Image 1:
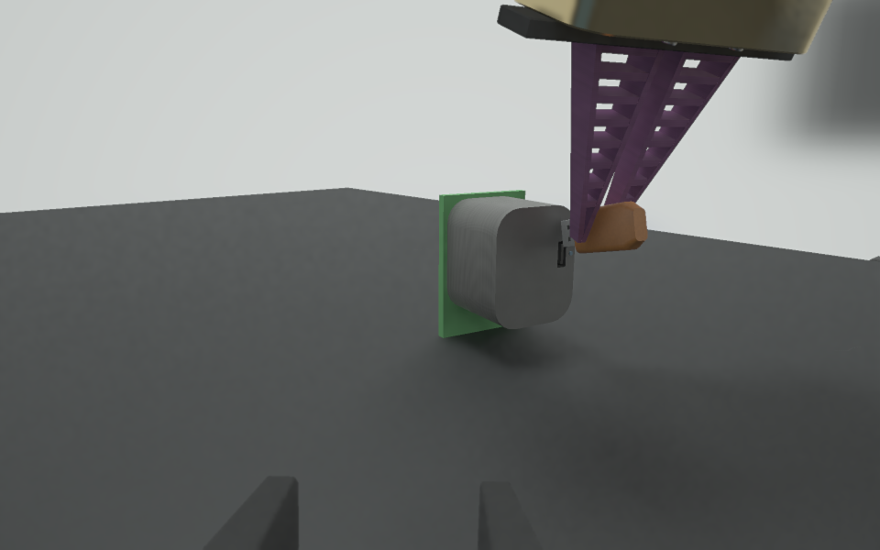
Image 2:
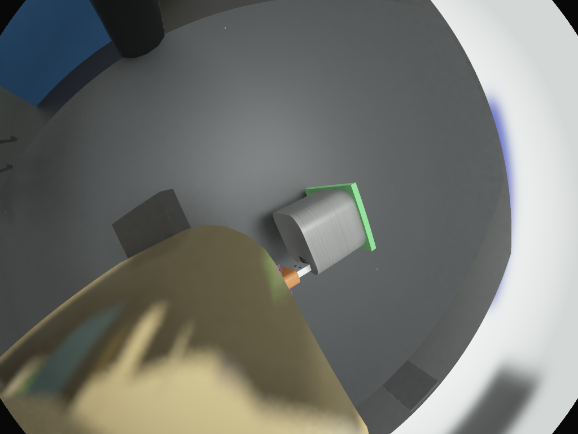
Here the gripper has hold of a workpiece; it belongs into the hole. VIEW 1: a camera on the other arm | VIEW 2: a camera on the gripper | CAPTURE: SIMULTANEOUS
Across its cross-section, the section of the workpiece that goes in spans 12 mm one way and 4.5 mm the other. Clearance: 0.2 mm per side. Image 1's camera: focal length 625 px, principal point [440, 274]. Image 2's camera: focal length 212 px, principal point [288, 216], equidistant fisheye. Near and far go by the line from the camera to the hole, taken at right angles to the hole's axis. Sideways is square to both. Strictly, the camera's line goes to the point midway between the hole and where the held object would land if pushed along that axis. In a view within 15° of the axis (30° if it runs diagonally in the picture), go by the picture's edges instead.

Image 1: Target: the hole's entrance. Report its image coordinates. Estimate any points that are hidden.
[561, 254]
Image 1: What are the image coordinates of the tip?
[565, 233]
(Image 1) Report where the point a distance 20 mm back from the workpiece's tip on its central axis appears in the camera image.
[592, 230]
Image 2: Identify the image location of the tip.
[305, 265]
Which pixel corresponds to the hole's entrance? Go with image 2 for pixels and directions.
[303, 260]
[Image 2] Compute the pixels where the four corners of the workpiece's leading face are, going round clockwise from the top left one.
[299, 261], [309, 264], [311, 270], [301, 267]
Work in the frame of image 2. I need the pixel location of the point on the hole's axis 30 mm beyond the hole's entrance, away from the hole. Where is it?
[266, 281]
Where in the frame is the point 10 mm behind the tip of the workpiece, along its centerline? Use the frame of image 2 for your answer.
[293, 272]
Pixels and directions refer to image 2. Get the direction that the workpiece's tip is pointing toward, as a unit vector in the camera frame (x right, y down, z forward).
[0.79, -0.34, 0.51]
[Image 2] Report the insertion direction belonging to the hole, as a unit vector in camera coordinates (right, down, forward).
[0.86, -0.44, 0.28]
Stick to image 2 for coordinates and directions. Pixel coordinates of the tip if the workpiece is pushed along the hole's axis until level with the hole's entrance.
[308, 263]
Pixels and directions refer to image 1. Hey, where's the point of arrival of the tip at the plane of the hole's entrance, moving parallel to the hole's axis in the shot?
[561, 232]
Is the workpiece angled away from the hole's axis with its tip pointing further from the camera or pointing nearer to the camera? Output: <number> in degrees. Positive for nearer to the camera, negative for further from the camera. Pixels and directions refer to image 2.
-15
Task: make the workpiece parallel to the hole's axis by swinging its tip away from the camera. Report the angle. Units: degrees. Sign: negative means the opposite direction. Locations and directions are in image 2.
-15
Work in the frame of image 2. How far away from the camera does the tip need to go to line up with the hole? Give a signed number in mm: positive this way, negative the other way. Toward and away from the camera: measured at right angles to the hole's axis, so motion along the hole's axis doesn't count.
9.4
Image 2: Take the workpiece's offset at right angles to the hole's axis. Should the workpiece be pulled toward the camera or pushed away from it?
pushed
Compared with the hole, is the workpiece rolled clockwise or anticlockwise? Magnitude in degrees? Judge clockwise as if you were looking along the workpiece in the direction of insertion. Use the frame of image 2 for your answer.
0 degrees
